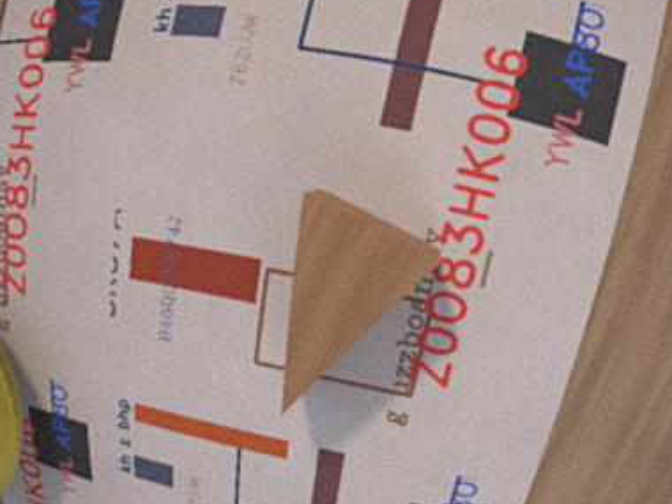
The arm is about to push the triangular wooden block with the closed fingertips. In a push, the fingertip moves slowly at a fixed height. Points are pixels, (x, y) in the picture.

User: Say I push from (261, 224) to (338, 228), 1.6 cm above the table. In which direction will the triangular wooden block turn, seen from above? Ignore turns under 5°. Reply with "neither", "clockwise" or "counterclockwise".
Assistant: clockwise
